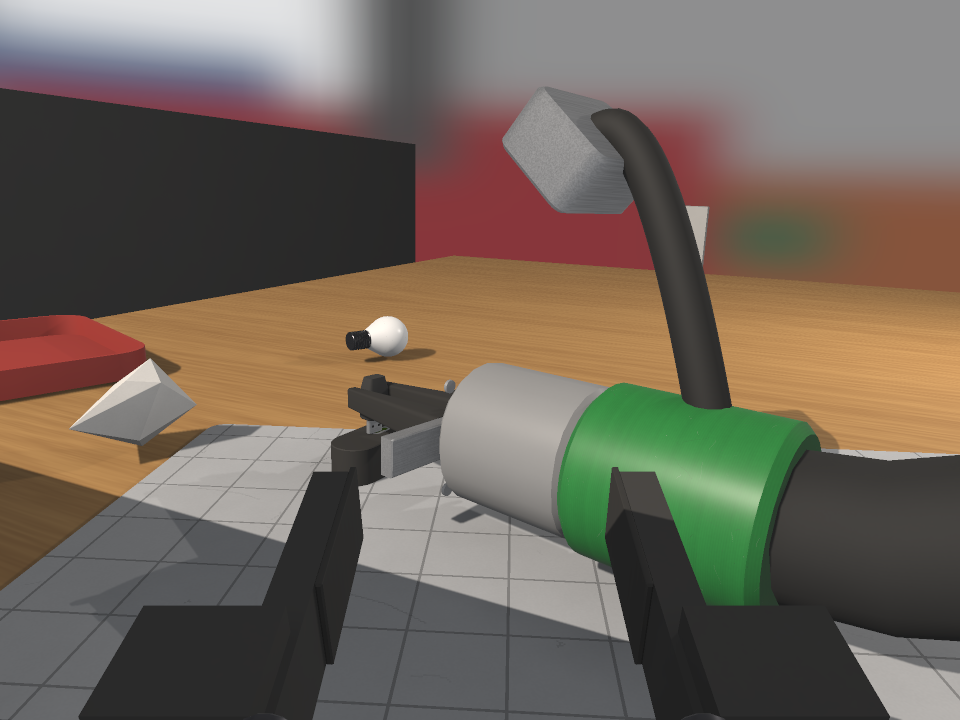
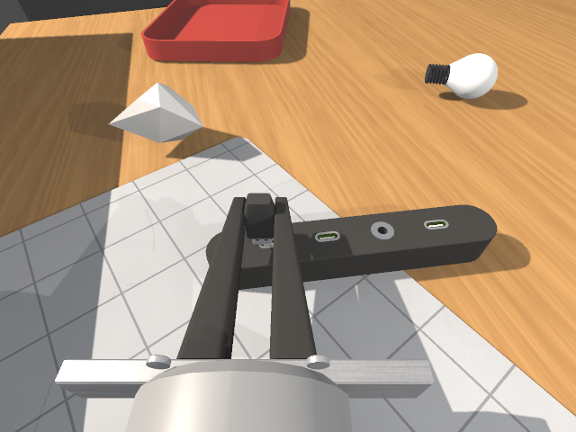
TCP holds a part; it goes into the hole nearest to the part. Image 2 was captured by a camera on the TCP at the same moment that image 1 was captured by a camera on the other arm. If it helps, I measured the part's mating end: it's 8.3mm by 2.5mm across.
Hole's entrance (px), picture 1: (380, 430)
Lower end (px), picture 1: (374, 431)
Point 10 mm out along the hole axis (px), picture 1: (380, 409)
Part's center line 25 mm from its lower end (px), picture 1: (374, 378)
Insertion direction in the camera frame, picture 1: [-0.03, 0.97, 0.25]
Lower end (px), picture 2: (262, 242)
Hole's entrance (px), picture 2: (271, 242)
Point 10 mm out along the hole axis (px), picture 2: (269, 227)
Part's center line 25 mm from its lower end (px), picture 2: (258, 200)
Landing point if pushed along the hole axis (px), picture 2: (262, 242)
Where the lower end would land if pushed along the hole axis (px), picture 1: (374, 432)

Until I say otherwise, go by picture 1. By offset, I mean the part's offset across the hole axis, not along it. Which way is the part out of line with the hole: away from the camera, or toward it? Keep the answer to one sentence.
It is out of line toward the camera.

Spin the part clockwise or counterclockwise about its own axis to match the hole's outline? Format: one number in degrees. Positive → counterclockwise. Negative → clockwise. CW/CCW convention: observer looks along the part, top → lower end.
7

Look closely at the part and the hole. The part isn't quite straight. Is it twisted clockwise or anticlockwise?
clockwise
